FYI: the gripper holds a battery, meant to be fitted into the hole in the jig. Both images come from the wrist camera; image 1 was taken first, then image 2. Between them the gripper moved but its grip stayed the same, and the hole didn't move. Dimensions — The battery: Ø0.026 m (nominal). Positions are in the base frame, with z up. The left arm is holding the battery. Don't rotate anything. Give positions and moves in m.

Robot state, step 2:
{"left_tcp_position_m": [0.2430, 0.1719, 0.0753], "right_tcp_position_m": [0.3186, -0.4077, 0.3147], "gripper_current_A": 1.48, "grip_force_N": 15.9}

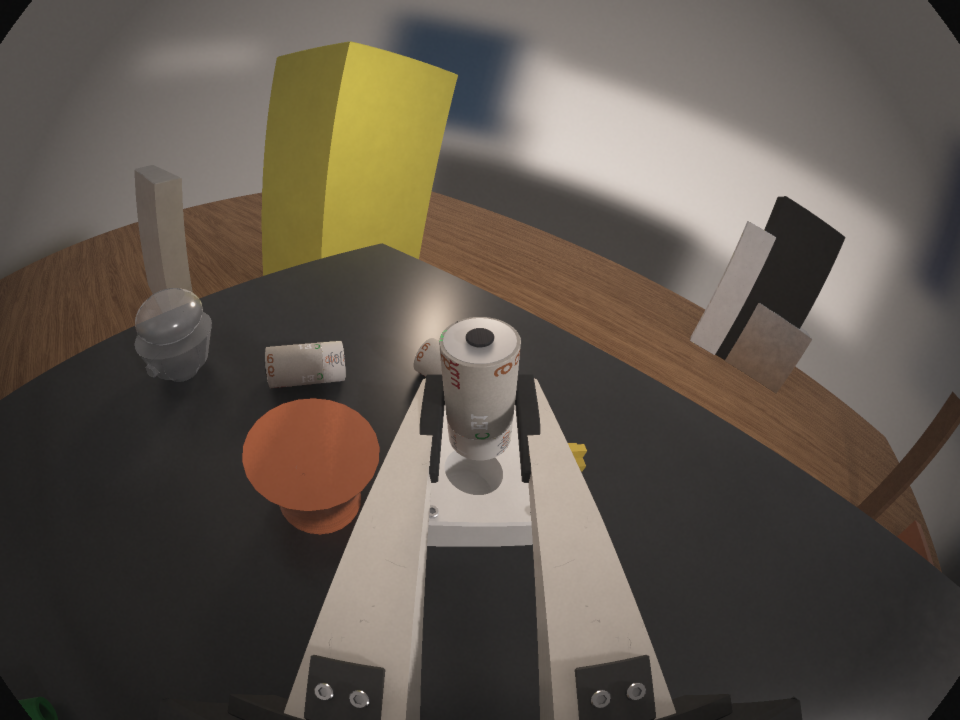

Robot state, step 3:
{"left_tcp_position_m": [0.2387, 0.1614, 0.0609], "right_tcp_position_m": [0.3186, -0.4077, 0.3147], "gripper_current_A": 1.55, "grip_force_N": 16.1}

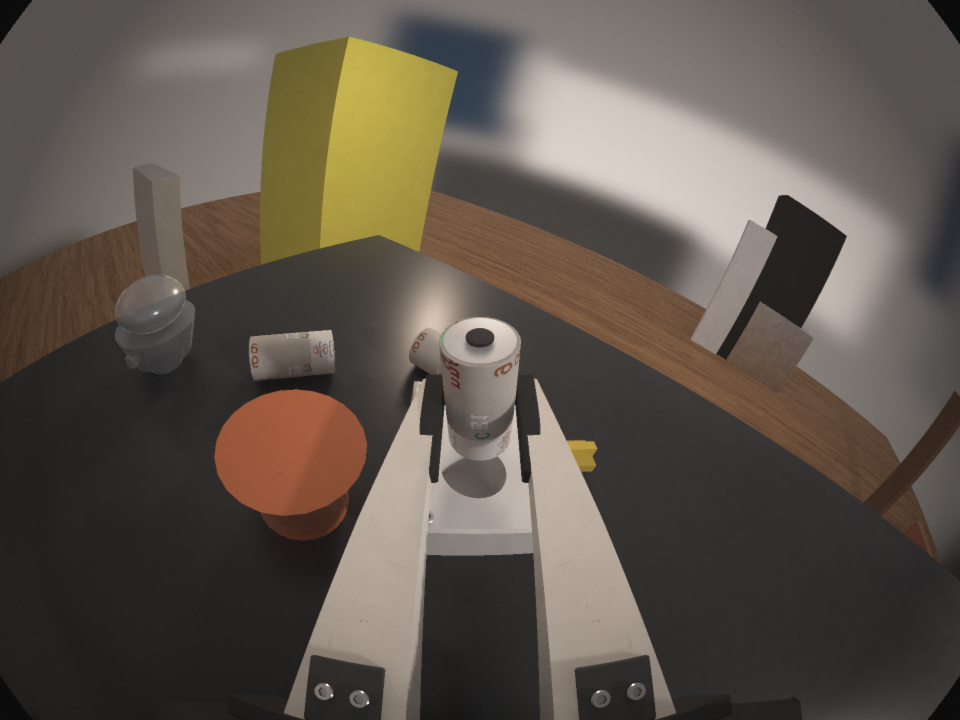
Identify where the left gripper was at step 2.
[0.2430, 0.1719, 0.0753]
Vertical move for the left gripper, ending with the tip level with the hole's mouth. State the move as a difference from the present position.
[0.0000, 0.0000, -0.0132]
